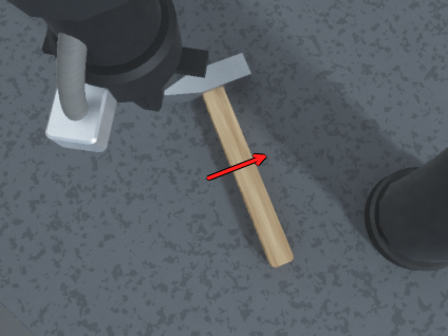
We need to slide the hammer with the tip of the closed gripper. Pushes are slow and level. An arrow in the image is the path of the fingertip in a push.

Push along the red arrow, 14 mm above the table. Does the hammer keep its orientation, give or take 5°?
No
